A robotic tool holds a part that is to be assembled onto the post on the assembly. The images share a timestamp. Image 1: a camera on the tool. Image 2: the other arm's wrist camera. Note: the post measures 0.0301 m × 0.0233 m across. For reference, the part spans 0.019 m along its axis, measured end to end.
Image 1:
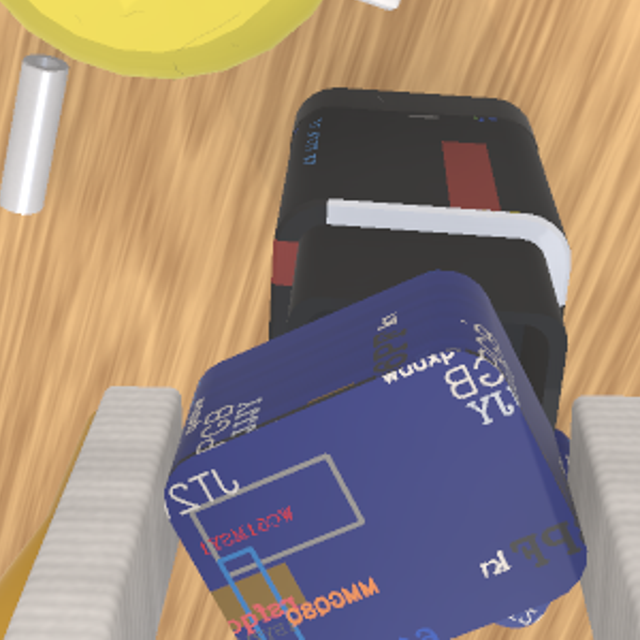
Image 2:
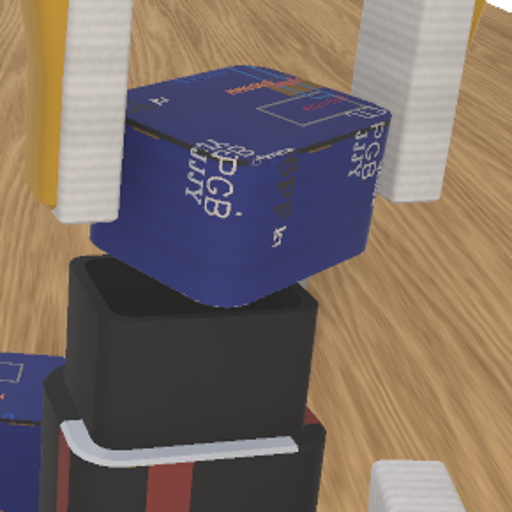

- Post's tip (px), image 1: (420, 399)
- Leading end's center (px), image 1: (374, 423)
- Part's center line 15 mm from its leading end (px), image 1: (374, 502)
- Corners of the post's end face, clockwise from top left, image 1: (288, 294), (572, 316), (545, 498), (278, 476)
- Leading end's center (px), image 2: (229, 241)
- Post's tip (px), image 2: (189, 282)
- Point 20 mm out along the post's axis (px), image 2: (201, 140)
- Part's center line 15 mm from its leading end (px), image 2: (243, 138)
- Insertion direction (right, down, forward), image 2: [-0.04, 0.95, 0.32]
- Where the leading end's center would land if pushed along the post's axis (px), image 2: (225, 281)
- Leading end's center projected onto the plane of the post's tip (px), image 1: (374, 392)
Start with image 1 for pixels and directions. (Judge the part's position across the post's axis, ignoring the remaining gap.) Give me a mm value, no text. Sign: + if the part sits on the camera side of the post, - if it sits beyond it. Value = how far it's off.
0.9
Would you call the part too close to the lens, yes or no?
Yes
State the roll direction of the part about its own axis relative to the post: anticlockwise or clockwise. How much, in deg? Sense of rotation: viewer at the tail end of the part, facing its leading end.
Anticlockwise, 30°
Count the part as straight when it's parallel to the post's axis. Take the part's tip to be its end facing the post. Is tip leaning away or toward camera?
away
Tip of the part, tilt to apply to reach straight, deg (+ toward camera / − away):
6°
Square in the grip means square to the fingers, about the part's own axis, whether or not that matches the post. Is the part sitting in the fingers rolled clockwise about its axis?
No
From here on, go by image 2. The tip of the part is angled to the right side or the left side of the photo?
It is angled to the left side.
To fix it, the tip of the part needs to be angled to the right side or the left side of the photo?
It needs to be angled to the right side.
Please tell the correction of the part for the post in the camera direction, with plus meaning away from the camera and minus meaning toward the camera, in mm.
-1.4 mm
